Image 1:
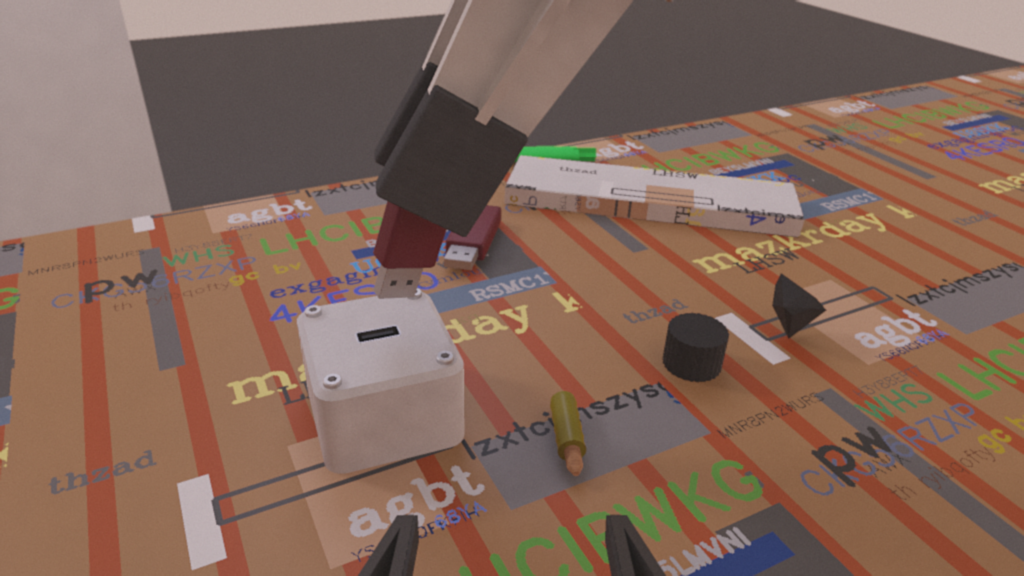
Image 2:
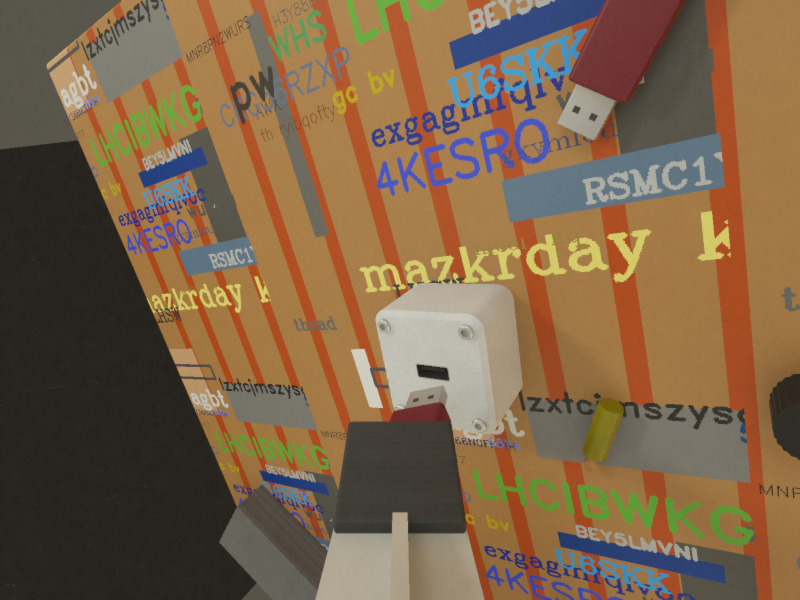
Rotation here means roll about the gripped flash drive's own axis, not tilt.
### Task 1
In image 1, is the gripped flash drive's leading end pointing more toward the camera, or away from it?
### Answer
Away
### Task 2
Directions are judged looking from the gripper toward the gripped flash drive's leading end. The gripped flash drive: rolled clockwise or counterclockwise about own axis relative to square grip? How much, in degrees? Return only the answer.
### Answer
Counterclockwise, 22.5°
